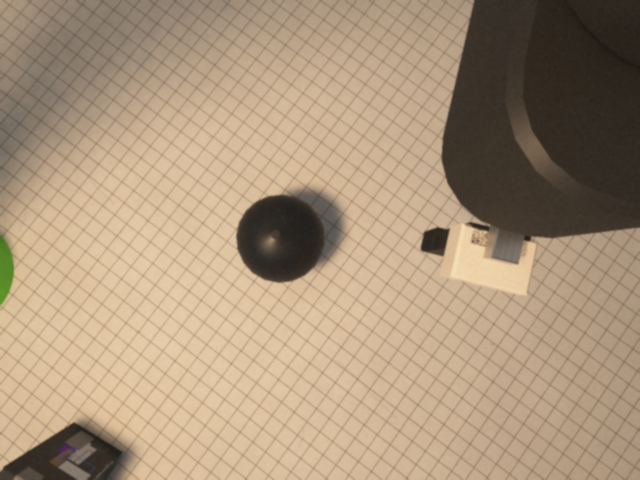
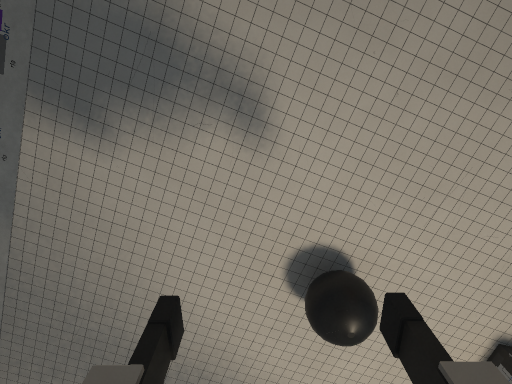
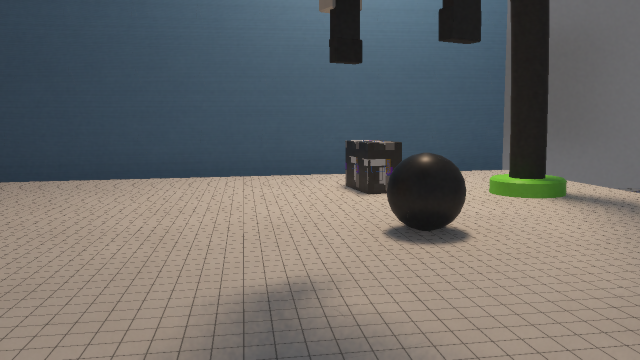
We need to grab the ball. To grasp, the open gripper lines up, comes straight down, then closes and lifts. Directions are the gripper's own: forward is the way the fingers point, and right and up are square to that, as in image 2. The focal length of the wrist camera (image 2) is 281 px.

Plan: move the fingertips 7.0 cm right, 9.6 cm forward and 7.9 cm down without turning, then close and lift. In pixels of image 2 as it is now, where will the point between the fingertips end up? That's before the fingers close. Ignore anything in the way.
[349, 302]

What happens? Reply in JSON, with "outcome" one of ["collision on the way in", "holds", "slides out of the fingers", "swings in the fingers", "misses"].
{"outcome": "holds"}

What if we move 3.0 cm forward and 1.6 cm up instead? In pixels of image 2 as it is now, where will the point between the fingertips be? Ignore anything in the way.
[277, 251]

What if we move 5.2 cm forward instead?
[275, 255]

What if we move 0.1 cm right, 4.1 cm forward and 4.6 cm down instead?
[277, 322]

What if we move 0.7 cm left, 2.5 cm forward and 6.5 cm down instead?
[266, 363]

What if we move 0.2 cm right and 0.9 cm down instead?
[286, 327]

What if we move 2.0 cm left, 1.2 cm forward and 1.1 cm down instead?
[242, 312]

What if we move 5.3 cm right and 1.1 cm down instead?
[385, 329]

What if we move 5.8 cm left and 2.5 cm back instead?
[143, 360]
